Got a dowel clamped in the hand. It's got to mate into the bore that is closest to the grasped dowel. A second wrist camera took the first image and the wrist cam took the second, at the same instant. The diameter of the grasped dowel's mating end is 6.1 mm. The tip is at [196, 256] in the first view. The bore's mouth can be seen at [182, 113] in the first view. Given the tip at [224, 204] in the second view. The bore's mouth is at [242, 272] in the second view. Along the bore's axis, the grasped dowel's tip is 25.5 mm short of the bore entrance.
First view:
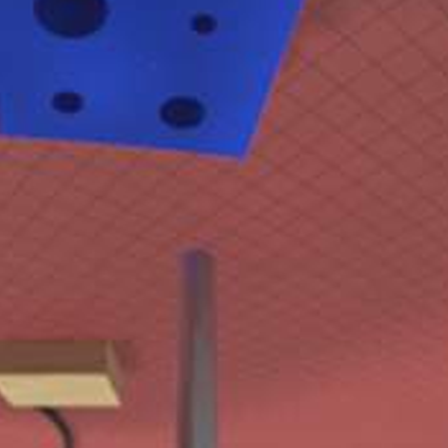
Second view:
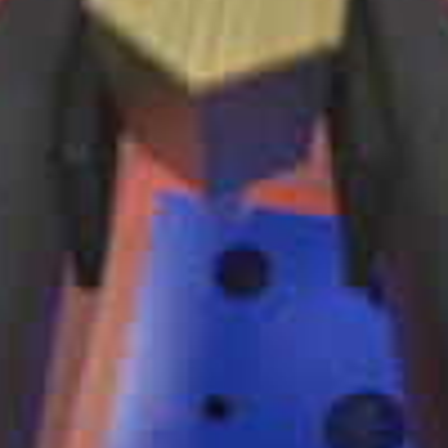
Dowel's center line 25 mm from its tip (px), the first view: [196, 413]
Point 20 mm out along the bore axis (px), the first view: [181, 206]
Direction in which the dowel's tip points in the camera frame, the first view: [0.00, -0.93, 0.38]
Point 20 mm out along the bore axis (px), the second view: [244, 254]
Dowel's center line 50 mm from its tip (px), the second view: [224, 68]
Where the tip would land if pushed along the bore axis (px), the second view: [223, 234]
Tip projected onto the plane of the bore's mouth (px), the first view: [197, 135]

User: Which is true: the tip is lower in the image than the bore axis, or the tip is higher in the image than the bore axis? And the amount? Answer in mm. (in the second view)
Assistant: Higher, 5.5 mm

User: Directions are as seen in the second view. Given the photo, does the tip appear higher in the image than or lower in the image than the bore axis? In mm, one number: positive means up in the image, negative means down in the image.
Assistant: 5.5

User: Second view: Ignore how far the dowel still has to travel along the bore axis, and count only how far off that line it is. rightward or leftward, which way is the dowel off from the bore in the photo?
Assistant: leftward

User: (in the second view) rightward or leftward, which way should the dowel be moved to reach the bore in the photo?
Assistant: rightward

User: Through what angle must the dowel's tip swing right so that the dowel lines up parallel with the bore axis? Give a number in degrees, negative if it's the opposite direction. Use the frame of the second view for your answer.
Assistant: -0.1

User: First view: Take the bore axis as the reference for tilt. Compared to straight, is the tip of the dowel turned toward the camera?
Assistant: Yes

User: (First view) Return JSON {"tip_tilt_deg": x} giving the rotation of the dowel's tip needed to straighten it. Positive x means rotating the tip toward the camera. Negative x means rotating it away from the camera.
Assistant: {"tip_tilt_deg": -2.2}
